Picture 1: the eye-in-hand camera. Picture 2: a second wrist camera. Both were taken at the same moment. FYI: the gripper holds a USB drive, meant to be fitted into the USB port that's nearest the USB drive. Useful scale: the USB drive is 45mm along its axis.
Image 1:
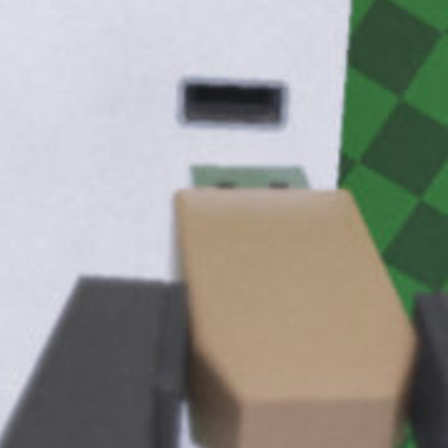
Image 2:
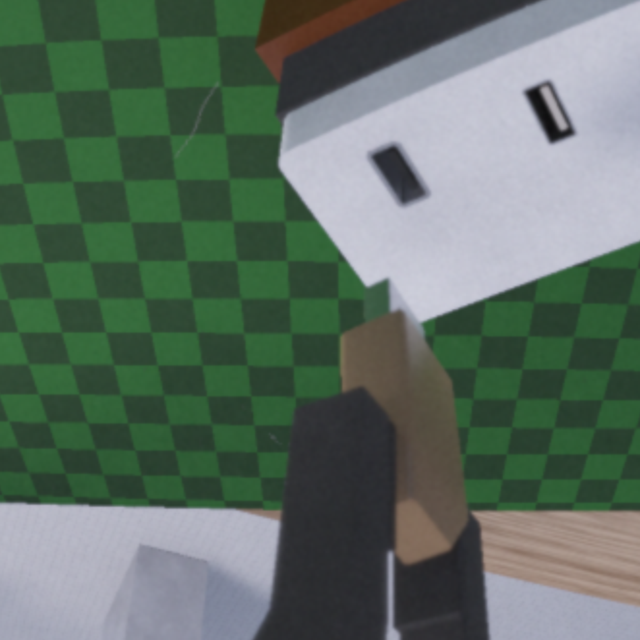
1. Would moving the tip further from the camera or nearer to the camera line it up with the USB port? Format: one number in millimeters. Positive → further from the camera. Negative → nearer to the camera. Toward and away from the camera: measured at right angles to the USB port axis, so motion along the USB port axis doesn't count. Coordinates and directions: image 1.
1
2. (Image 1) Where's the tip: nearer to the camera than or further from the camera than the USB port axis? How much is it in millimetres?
1 mm nearer
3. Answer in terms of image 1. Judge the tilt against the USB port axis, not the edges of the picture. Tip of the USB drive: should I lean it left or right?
Right.
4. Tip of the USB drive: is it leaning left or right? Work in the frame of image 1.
Left.
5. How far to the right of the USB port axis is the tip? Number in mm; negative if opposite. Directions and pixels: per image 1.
0
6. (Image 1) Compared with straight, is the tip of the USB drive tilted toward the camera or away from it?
The tip is tilted 5° toward the camera.
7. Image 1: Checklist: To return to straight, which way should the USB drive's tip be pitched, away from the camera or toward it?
The tip should be pitched 5° away from the camera.
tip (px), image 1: (244, 184)
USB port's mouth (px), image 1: (232, 104)
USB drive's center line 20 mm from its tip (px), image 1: (270, 275)
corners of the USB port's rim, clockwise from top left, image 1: (184, 82), (283, 86), (280, 125), (182, 121)
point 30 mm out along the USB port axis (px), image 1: (242, 183)
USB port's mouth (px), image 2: (399, 175)
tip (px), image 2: (394, 308)
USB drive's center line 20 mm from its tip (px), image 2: (400, 394)
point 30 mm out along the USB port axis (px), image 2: (402, 285)
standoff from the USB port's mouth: 34 mm
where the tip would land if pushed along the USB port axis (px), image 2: (391, 178)
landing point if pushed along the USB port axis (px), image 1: (233, 93)
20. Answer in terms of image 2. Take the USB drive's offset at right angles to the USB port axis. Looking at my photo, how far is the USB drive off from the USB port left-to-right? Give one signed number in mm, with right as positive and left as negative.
-1 mm
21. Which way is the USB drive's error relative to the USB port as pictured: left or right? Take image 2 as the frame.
Left
